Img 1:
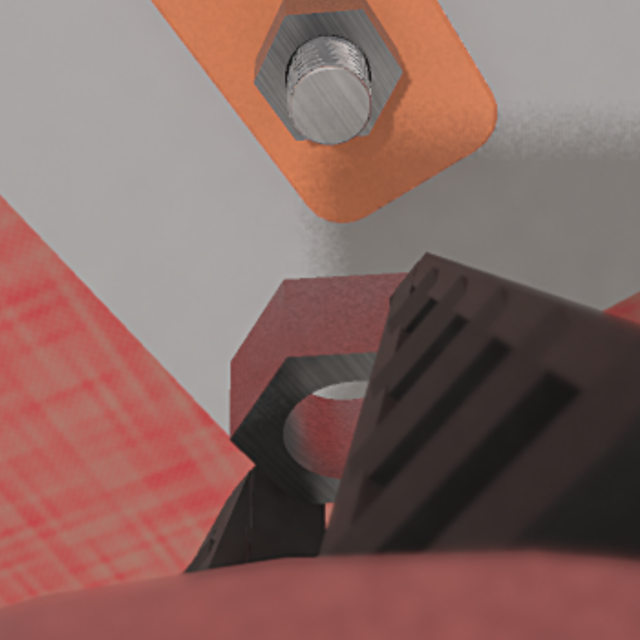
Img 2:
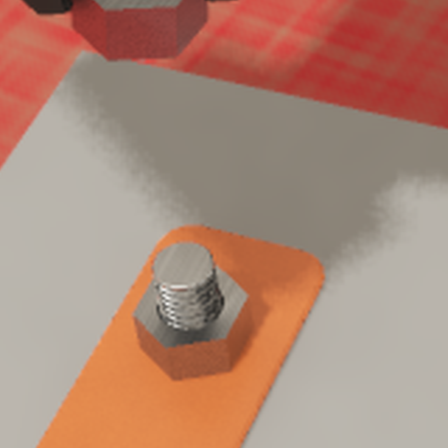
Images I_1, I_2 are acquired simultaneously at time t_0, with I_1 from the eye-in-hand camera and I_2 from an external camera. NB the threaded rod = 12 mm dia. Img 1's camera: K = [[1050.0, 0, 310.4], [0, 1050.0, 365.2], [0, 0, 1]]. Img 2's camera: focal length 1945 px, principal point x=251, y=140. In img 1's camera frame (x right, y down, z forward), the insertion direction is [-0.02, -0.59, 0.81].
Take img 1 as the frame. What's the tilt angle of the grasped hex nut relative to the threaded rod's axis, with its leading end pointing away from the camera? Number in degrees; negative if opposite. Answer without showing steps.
-8

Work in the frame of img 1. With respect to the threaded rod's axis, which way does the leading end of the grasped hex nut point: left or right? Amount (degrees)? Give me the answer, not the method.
Left, 1°
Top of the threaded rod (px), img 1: x=330, y=107
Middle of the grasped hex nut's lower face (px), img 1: x=347, y=352
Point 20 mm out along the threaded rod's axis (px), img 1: x=336, y=170
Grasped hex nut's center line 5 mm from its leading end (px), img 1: x=351, y=390
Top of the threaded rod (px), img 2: x=182, y=263
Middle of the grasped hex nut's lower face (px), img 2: x=140, y=25
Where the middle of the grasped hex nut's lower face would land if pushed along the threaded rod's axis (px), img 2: x=186, y=263
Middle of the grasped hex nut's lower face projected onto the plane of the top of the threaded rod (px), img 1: x=328, y=112
